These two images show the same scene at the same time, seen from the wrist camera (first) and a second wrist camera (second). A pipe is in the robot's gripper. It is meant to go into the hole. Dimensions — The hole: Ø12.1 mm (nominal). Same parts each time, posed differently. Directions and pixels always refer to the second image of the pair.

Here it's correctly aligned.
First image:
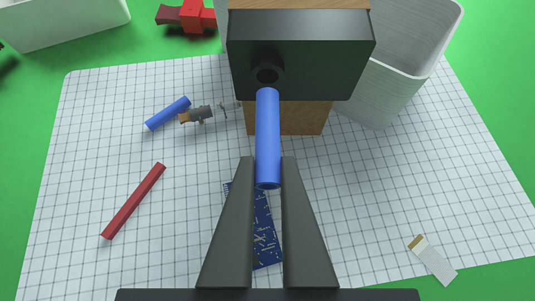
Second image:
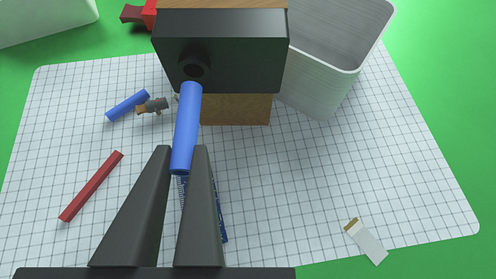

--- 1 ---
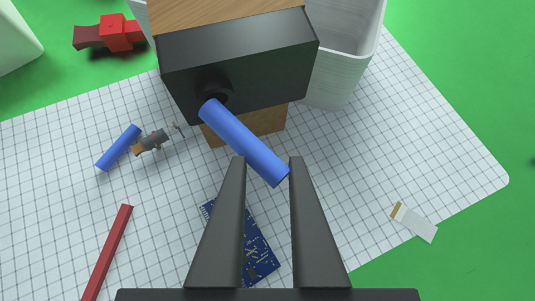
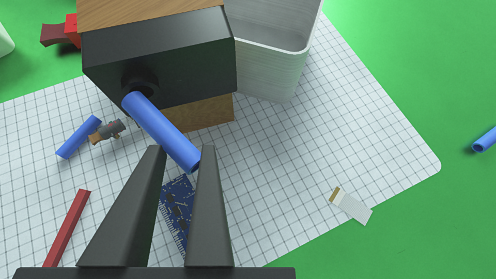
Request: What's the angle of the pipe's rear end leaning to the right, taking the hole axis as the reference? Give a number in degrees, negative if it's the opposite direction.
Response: 30

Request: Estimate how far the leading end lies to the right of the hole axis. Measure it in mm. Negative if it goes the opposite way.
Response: -5.1

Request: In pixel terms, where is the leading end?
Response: (132, 100)

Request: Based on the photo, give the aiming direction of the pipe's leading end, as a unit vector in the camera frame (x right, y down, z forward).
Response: [-0.72, -0.68, 0.15]
